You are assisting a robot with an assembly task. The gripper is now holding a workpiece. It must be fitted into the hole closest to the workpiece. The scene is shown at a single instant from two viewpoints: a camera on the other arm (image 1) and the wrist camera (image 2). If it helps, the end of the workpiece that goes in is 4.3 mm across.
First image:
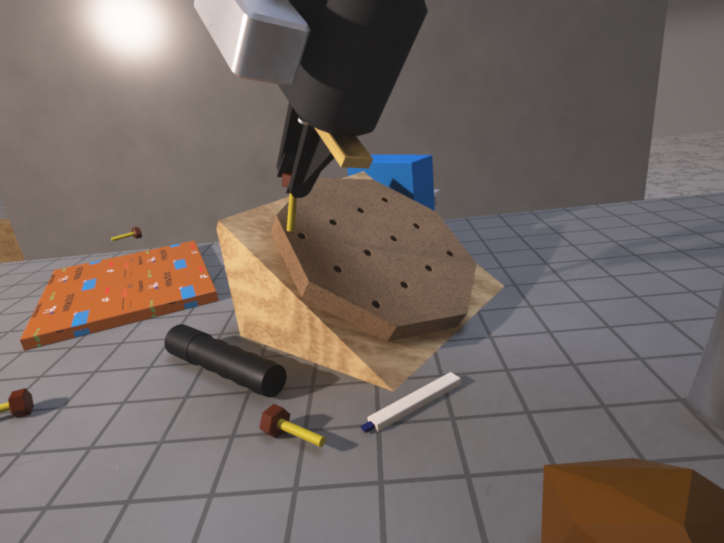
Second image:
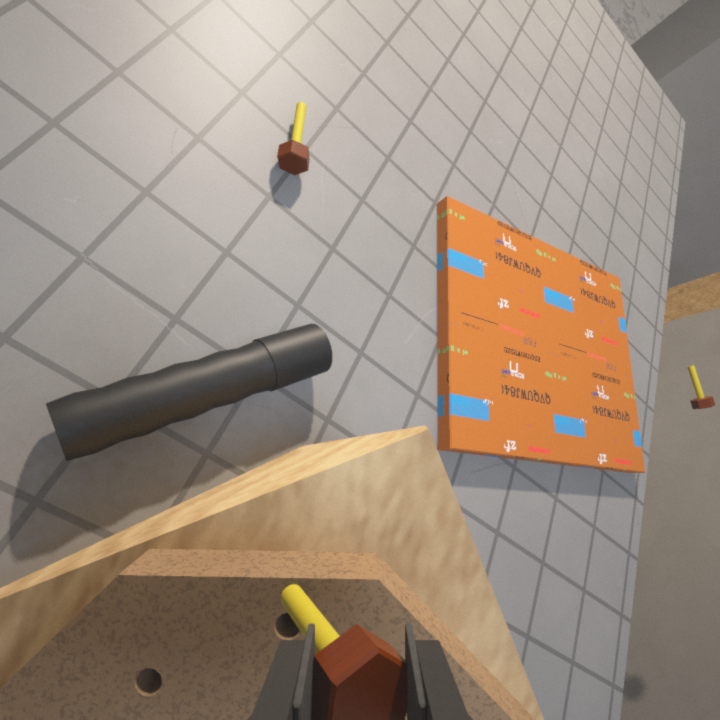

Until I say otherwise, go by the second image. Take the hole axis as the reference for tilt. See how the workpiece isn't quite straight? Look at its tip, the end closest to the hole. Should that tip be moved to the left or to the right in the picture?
Right

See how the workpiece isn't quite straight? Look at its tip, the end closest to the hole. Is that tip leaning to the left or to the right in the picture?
Left

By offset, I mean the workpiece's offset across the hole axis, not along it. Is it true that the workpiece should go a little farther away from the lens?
Yes

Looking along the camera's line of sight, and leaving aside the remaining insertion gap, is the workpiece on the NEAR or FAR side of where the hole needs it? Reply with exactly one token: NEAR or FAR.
NEAR

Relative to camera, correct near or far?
Far
